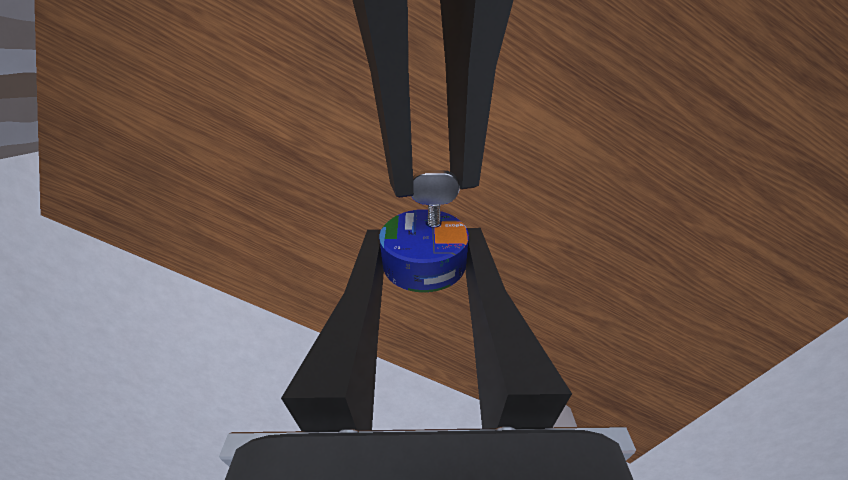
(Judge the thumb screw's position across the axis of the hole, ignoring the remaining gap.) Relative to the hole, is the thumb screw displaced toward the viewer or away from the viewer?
Toward the viewer

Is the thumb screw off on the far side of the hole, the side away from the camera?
No
